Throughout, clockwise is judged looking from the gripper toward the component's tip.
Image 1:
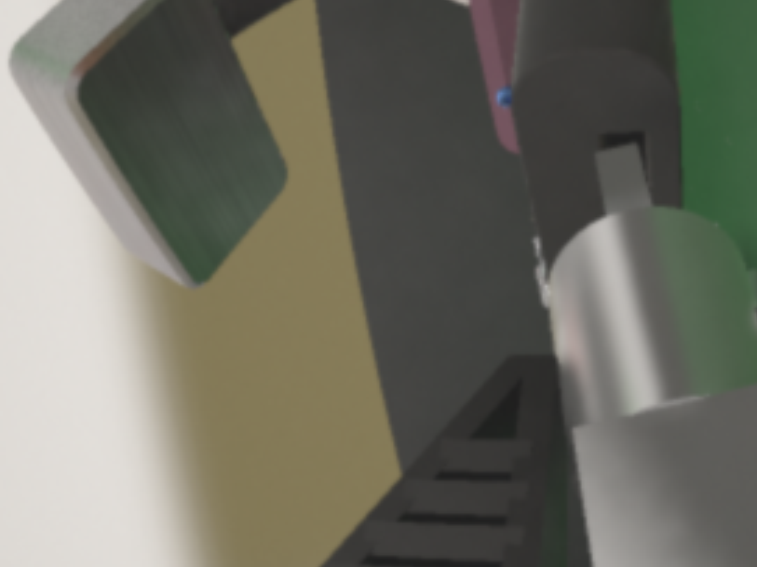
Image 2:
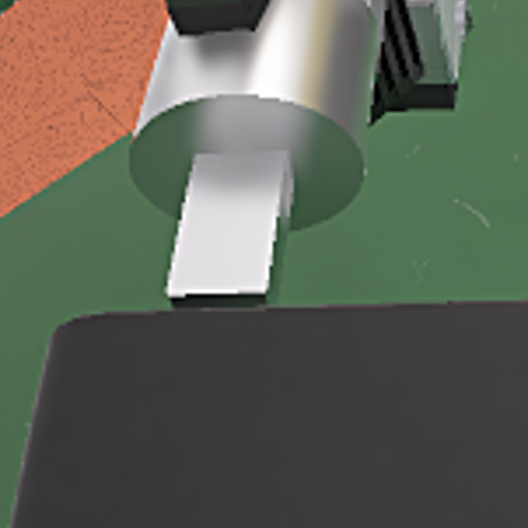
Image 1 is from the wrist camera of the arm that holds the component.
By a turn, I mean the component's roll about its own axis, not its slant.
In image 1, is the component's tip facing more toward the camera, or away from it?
Away
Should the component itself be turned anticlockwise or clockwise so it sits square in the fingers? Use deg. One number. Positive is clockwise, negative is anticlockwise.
7
